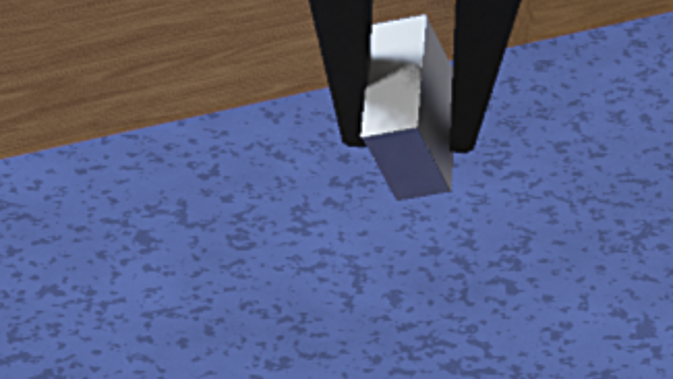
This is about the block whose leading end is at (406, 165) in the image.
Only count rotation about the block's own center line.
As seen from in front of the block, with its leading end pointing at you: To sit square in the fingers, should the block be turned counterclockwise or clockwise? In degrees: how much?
20° clockwise

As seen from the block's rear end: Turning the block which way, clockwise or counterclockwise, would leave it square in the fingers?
Counterclockwise

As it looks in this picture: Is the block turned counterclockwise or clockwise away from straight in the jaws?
Counterclockwise
